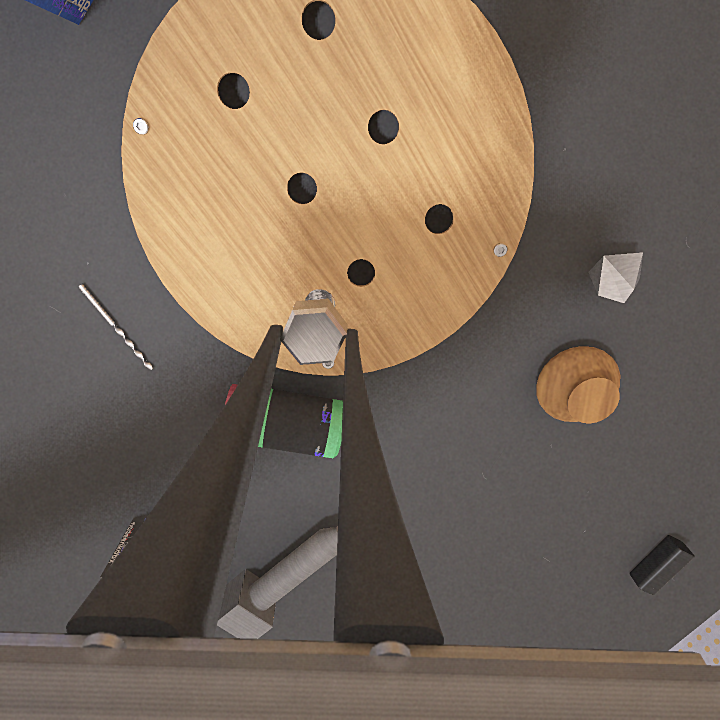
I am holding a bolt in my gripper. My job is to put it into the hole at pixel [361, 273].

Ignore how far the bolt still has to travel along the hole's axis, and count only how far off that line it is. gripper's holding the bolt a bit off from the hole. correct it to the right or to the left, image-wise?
to the right
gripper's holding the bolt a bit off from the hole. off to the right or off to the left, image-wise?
to the left
